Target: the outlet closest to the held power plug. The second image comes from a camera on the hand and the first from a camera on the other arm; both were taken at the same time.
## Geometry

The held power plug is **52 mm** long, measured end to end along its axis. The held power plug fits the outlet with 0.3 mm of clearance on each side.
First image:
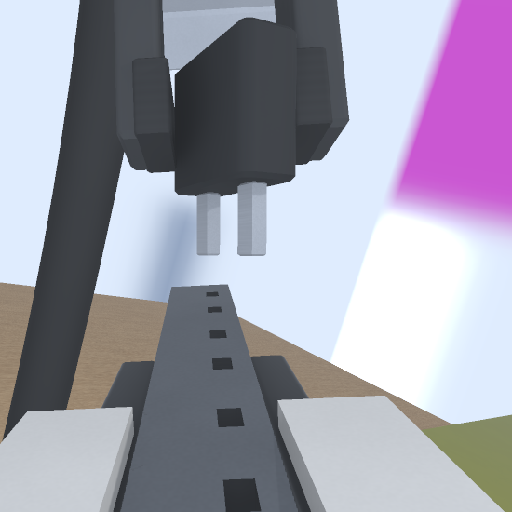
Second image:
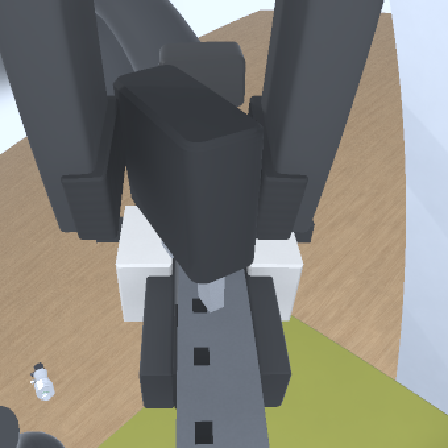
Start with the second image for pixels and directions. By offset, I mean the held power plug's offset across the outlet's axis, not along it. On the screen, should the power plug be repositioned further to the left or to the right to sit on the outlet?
It should be repositioned further to the right.
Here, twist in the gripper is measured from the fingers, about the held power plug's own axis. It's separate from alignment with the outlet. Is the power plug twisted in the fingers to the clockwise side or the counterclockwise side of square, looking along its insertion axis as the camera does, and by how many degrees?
the counterclockwise side, 27 degrees
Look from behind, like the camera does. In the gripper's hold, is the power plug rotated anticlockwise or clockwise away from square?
It's rotated anticlockwise by 27 degrees.
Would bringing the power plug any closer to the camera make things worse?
Yes
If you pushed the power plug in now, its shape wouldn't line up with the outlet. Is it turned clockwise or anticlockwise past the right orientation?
It's turned anticlockwise past it.
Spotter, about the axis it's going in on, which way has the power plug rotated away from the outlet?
Counterclockwise
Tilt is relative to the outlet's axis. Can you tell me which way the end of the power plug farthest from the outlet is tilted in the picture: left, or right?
Left
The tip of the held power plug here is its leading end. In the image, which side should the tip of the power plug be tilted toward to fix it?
Left
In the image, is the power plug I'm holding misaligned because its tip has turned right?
Yes
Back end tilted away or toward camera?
toward
